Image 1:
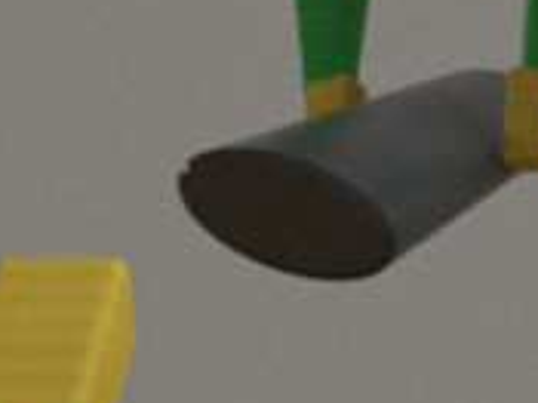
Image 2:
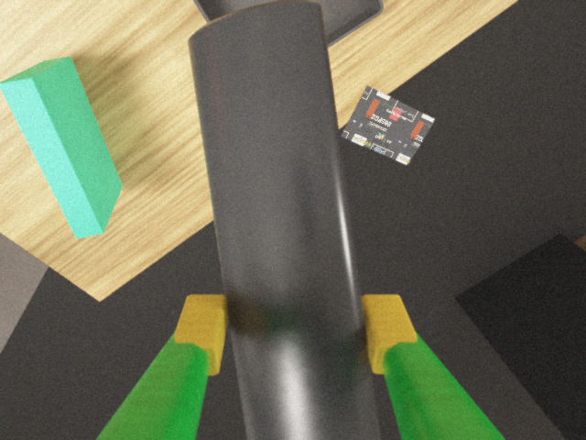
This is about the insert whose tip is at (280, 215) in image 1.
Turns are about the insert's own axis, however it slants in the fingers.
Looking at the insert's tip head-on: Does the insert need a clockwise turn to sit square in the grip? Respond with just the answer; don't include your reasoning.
no
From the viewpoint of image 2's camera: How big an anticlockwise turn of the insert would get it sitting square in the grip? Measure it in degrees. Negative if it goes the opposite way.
-20
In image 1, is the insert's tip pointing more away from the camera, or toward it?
toward
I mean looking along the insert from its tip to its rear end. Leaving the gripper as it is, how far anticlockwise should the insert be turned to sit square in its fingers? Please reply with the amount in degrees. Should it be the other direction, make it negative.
20
